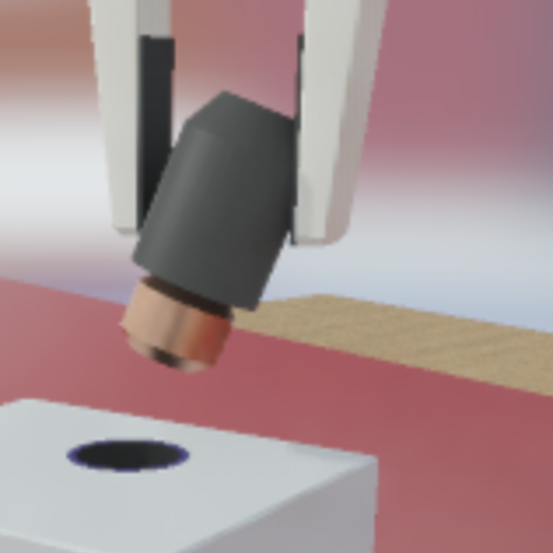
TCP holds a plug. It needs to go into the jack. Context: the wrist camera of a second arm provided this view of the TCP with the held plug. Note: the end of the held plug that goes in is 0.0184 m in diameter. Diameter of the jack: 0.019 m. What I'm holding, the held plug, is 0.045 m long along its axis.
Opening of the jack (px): (128, 454)
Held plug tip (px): (163, 357)
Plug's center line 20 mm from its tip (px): (206, 251)
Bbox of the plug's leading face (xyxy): [129, 343, 196, 373]
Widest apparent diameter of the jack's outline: 107 px
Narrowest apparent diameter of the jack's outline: 28 px
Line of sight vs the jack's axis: 75 degrees
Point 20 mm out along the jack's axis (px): (127, 342)
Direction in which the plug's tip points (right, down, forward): [-0.37, 0.87, 0.32]
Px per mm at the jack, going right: 5.6
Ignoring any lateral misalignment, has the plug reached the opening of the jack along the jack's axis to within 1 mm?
No
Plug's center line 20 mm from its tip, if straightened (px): (164, 243)
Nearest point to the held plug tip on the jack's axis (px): (127, 365)
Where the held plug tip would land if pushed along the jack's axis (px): (162, 445)
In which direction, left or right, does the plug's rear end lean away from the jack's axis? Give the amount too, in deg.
22 degrees right
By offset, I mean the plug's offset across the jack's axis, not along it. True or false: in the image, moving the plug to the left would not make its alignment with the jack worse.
True
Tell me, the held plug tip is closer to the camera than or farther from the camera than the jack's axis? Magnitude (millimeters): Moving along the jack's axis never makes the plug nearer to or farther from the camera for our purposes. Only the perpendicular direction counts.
Can't tell exactly from this view: somewhere between 2.0 mm farther and 13.0 mm farther. A closer look or another angle would help.
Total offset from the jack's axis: 8.9 mm
